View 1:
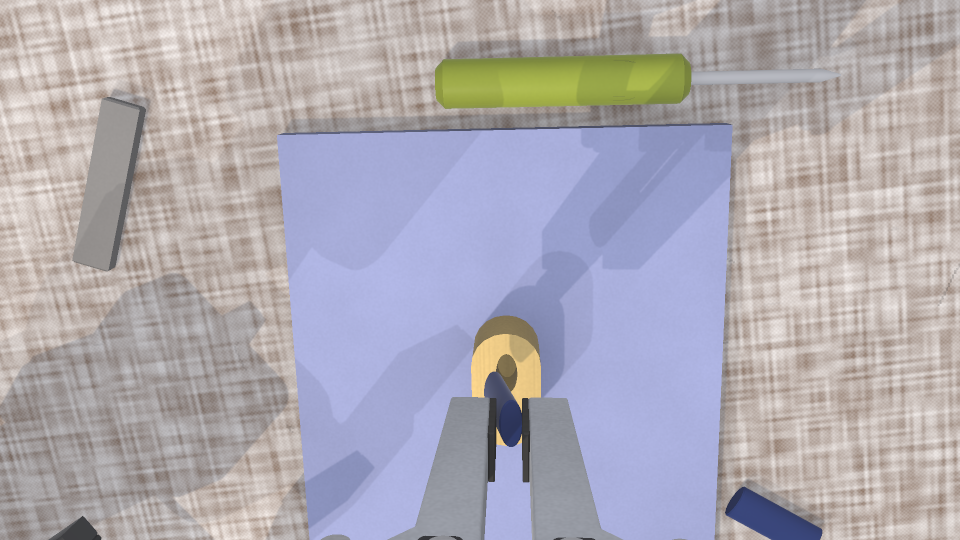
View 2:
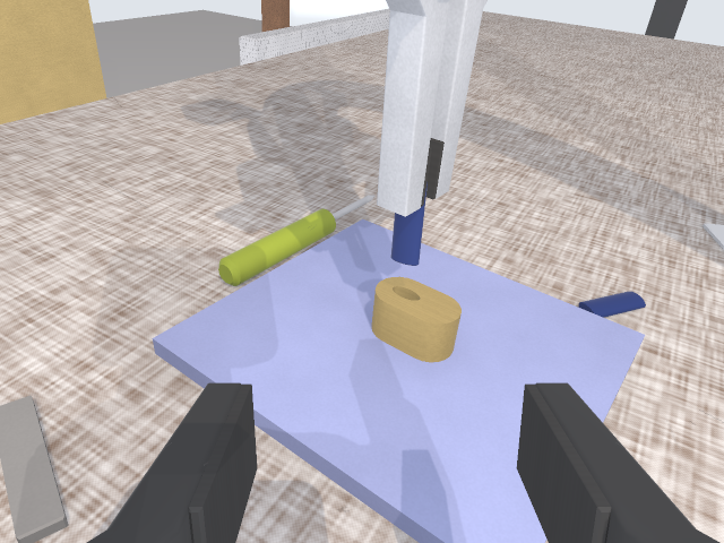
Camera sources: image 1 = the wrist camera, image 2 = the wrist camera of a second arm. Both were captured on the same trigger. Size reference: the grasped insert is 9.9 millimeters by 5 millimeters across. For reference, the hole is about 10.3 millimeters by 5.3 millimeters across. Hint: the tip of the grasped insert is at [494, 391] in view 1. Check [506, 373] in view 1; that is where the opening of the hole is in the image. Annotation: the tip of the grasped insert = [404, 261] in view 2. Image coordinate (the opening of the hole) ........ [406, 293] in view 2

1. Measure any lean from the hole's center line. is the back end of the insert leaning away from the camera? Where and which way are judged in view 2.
yes
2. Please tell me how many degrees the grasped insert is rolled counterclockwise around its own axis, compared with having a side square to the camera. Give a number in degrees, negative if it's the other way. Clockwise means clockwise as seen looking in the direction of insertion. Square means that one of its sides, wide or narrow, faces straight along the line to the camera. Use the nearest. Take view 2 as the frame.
-31
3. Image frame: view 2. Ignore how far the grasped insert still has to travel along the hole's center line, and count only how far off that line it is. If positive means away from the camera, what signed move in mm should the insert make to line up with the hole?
+2.1 mm
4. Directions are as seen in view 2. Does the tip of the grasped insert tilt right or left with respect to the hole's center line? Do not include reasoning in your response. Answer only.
Right
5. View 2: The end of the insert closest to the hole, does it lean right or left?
It leans right.
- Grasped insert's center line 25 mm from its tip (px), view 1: [510, 422]
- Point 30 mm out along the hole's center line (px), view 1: [505, 423]
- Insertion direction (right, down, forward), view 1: [0.04, -0.24, 0.97]
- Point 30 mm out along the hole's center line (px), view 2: [417, 211]
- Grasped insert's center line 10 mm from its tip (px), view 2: [407, 230]
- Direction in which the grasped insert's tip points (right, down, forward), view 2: [-0.06, 0.93, 0.37]
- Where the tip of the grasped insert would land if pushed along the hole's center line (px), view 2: [400, 296]
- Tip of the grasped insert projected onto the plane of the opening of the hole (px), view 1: [495, 371]
